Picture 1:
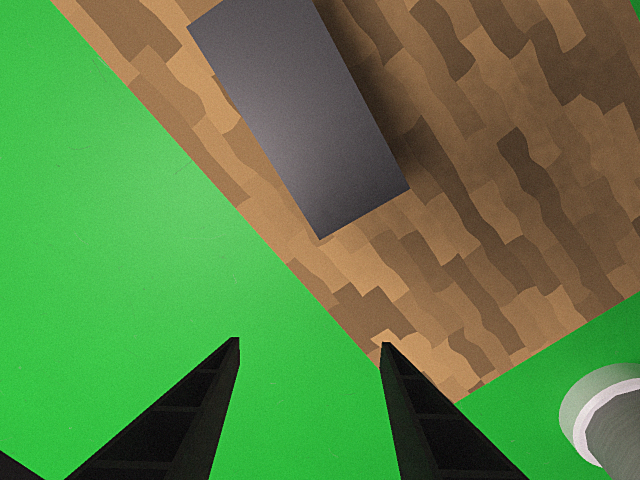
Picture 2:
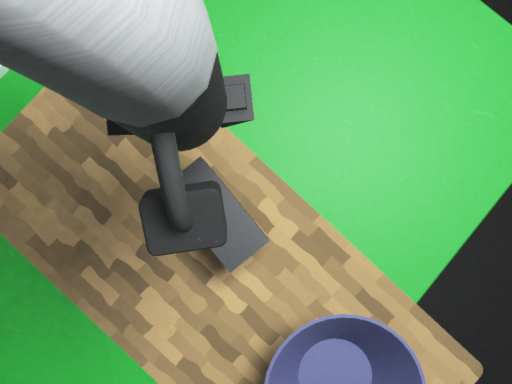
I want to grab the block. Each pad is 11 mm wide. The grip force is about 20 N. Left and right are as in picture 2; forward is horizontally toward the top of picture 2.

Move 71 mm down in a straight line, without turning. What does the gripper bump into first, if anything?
Nothing
